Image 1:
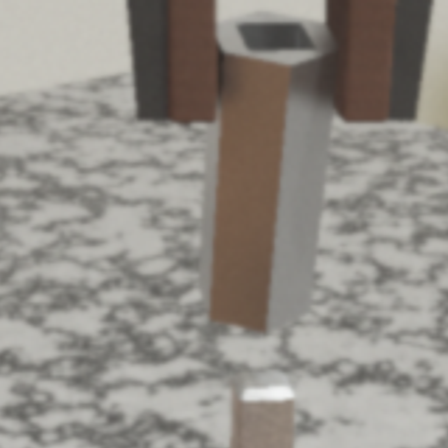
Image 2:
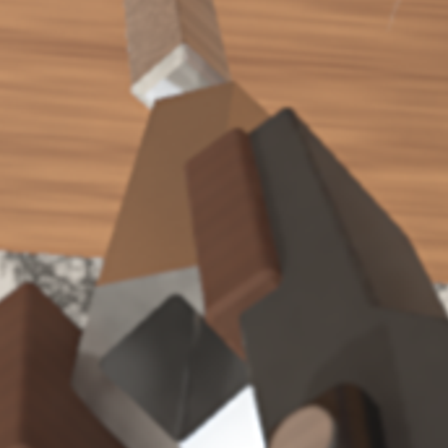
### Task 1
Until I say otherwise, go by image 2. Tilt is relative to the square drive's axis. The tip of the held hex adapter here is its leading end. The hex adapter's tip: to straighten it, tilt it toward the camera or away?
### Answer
Toward, by 11°.
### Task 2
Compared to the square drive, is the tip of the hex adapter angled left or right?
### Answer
Right.
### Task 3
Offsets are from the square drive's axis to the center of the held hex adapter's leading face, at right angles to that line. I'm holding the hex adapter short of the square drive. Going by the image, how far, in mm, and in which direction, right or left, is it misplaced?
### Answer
2 mm, right
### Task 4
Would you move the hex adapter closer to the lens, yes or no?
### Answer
Yes
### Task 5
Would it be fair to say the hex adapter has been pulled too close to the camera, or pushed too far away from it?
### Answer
pushed
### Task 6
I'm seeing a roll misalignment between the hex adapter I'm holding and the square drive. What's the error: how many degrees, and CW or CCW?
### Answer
3° CCW
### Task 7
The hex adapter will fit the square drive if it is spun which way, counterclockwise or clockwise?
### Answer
clockwise
